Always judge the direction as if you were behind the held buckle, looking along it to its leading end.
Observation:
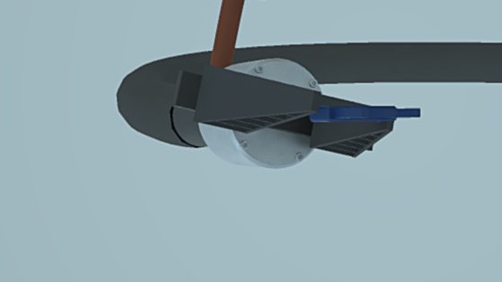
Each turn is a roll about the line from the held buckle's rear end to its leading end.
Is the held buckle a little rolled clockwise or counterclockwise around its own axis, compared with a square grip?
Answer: clockwise
